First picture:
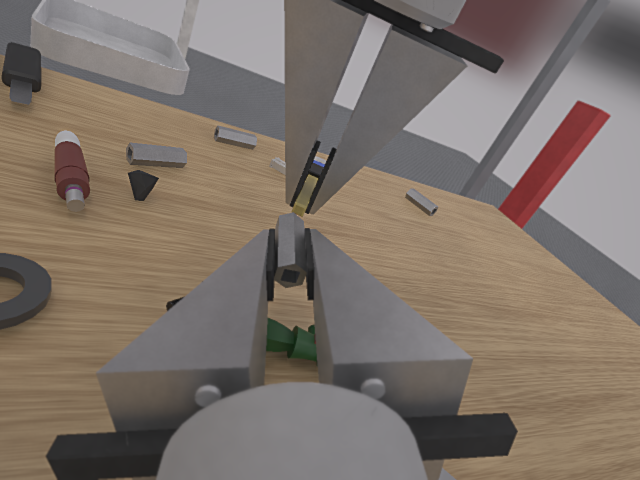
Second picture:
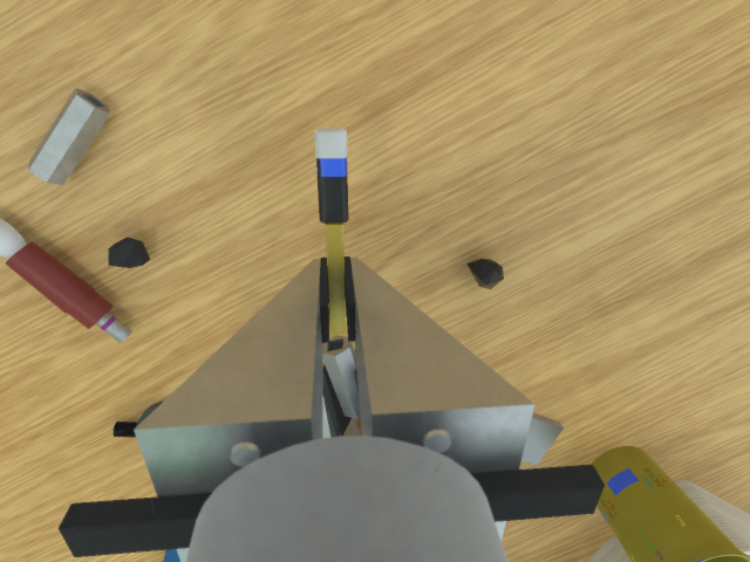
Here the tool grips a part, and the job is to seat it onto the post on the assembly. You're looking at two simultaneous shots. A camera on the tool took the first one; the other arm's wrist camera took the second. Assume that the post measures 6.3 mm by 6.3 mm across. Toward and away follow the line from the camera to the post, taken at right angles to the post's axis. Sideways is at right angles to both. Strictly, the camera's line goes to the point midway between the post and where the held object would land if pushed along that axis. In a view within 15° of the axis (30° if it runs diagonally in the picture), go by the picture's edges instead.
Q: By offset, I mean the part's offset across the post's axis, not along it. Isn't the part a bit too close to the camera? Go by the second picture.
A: No
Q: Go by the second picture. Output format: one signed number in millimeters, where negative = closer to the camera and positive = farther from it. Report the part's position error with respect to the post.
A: 4
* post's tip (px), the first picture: (298, 210)
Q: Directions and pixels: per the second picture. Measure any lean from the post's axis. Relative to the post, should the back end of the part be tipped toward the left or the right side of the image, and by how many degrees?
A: Toward the left side, 14 degrees
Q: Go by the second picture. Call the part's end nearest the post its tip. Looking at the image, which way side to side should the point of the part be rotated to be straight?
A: Right
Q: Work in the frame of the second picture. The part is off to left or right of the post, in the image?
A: Left
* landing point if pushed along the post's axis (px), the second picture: (334, 324)
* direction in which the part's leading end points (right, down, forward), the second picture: [-0.24, -0.84, -0.49]
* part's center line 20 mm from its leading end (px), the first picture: (289, 250)
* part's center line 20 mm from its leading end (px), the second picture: (348, 380)
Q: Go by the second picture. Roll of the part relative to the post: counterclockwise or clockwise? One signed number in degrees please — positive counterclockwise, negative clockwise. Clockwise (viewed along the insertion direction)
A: 4
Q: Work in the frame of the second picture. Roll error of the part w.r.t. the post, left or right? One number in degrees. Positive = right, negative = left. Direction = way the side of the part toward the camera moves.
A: -4
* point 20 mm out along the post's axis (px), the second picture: (339, 371)
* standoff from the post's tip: 9 mm
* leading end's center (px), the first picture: (289, 223)
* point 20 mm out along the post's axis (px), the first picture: (291, 227)
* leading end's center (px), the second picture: (335, 344)
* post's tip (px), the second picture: (338, 329)
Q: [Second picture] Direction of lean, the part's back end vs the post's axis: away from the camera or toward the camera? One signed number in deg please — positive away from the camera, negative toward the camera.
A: 5
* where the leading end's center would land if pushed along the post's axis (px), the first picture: (293, 215)
